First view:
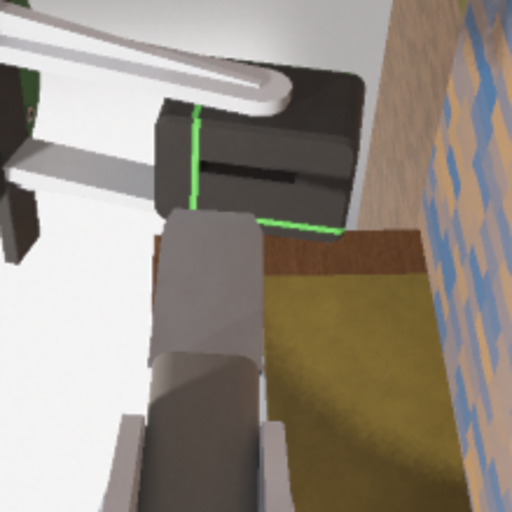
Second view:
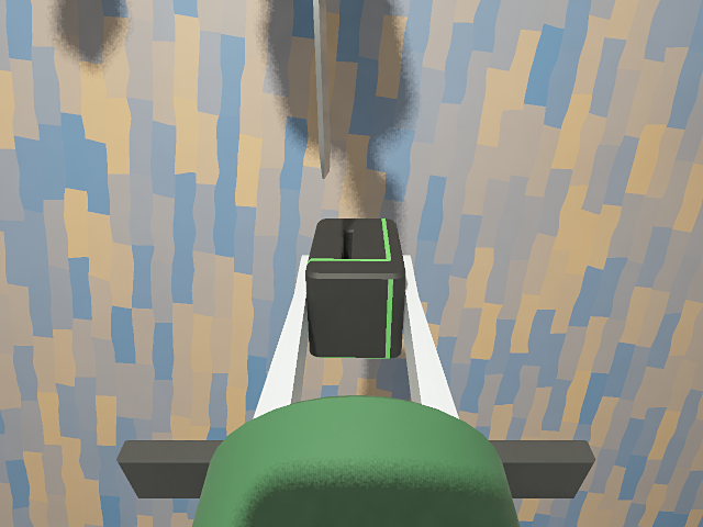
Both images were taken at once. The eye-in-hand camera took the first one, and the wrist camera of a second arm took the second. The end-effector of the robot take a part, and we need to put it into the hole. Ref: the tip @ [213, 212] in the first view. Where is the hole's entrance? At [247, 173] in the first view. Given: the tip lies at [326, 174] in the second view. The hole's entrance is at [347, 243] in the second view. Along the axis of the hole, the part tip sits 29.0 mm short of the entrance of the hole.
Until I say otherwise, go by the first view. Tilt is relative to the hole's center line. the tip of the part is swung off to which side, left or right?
left
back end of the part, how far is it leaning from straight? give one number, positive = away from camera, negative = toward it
-2.1°
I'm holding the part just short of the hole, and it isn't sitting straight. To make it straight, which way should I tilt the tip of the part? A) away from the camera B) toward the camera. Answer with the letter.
B
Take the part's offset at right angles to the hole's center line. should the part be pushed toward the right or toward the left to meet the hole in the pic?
toward the right
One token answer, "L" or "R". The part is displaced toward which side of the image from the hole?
L
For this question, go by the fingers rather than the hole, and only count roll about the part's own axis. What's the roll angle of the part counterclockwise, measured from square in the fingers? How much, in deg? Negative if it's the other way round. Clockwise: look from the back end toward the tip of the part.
-0.8
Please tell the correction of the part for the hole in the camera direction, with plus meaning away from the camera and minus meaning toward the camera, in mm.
+6.3 mm
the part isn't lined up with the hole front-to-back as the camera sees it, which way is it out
forward, toward the camera
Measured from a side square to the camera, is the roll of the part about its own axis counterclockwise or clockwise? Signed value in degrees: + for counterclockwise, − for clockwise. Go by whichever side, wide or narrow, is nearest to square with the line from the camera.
-0.8
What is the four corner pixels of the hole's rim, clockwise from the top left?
[199, 161], [296, 173], [294, 185], [199, 173]
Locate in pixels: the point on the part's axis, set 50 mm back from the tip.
[206, 348]
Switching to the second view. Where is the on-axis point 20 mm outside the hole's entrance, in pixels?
[346, 194]
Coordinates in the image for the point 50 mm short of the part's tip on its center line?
[320, 16]
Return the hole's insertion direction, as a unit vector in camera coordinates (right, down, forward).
[0.00, 0.90, 0.44]
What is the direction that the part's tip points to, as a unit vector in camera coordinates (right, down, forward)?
[0.01, 0.95, 0.32]
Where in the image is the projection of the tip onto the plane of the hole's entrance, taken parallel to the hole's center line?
[328, 248]
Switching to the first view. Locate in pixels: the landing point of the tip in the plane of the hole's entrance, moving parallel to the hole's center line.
[230, 148]
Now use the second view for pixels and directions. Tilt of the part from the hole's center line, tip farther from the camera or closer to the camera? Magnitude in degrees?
closer, 7.2 degrees
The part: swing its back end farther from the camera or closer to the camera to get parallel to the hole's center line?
closer
